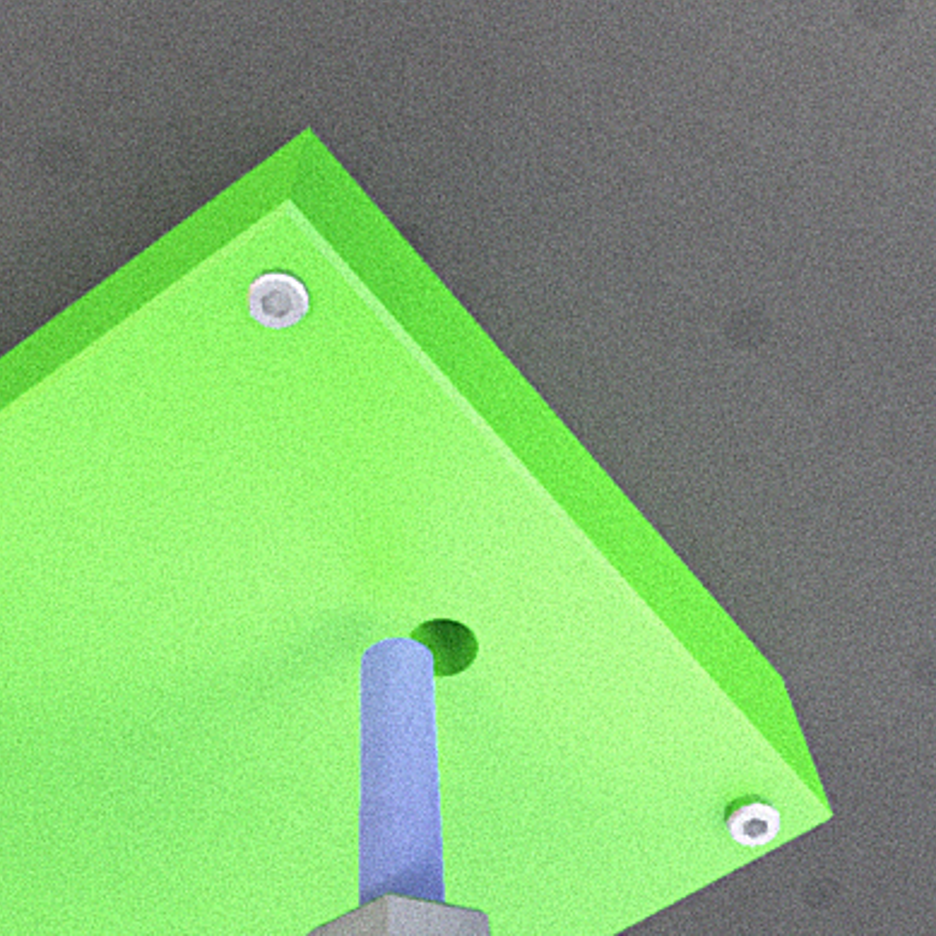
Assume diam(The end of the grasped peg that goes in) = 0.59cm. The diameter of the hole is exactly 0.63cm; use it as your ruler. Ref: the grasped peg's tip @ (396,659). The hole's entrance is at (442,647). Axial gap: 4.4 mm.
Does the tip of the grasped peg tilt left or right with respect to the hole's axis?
left
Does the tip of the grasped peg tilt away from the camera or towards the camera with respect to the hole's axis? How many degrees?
towards, 9°
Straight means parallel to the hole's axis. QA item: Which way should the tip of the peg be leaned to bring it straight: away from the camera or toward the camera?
The tip should be leaned 9° away from the camera.
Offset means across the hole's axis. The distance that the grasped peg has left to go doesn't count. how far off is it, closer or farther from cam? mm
closer, 3.0 mm
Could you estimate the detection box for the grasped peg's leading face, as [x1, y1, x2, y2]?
[360, 635, 432, 682]
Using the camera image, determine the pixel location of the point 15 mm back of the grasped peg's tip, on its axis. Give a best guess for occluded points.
(400,856)
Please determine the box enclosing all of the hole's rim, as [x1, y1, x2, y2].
[405, 618, 478, 676]
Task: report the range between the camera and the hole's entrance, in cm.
10.9 cm
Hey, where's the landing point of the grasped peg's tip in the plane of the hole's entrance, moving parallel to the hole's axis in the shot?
(397,618)
